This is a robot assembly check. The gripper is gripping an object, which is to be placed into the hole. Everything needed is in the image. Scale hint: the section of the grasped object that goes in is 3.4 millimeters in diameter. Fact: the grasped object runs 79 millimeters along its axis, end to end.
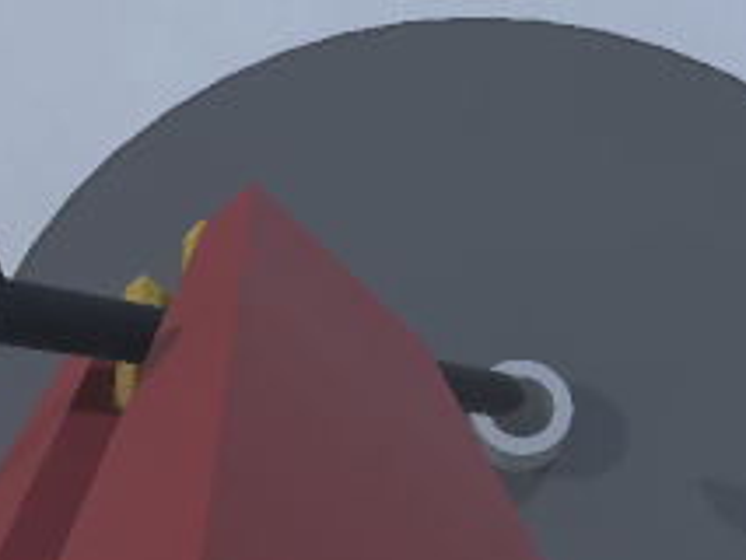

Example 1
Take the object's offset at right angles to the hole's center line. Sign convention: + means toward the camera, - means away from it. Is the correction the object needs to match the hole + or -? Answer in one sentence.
The correction is -.
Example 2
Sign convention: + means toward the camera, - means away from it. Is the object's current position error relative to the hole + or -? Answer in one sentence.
The error is +.
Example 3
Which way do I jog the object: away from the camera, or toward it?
away
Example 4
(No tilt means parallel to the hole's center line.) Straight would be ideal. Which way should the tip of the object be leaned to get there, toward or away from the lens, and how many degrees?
Toward the lens, 23°
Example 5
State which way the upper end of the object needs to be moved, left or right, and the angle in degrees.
Right, 22 degrees
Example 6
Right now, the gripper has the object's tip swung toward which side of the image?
Right
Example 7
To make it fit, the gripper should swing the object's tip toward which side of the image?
Left
